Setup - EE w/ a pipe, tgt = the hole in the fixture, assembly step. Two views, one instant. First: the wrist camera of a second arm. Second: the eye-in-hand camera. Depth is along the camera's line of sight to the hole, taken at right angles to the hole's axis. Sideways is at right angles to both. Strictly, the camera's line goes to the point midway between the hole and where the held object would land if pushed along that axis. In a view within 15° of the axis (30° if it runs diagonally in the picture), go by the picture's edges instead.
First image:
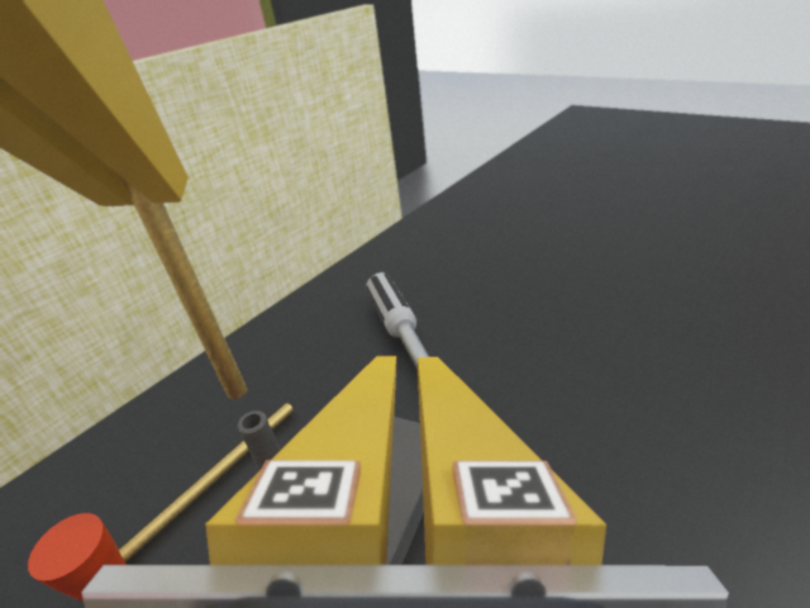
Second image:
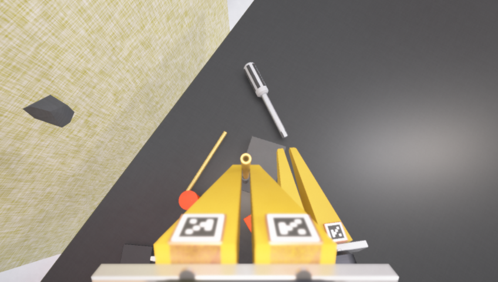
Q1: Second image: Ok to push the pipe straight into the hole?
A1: Not yet. Move the pipe 0.7 mm left and 1.0 mm up in the image. Then guide it straight in.
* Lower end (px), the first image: (237, 391)
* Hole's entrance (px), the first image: (251, 421)
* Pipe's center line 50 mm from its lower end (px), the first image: (172, 253)
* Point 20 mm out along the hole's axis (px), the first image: (231, 378)
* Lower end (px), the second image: (245, 176)
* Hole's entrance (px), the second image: (245, 176)
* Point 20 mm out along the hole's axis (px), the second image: (245, 174)
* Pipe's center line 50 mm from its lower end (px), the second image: (245, 171)
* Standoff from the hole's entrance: 15.1 mm
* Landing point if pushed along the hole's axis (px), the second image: (245, 177)
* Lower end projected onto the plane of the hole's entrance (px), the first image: (252, 423)
